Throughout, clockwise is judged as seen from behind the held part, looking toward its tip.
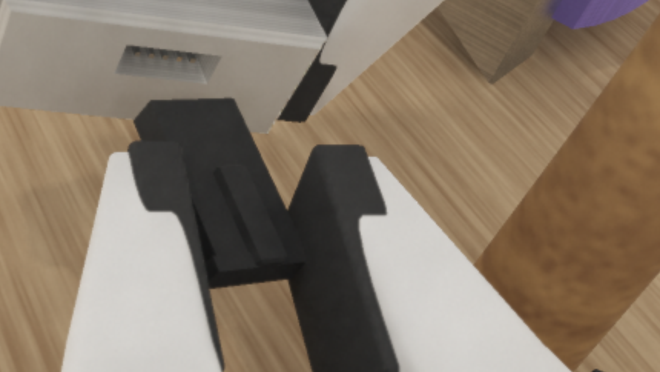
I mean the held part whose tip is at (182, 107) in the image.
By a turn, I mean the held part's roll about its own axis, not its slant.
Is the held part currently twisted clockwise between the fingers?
Yes
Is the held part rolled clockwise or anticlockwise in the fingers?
Clockwise
